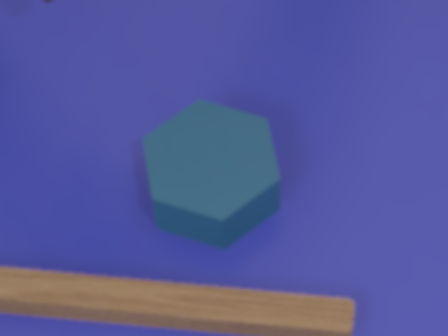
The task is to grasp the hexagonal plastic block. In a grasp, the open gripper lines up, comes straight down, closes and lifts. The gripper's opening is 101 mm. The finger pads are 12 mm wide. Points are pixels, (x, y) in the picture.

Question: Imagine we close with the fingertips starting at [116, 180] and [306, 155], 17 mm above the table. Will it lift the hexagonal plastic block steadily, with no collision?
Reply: Yes.
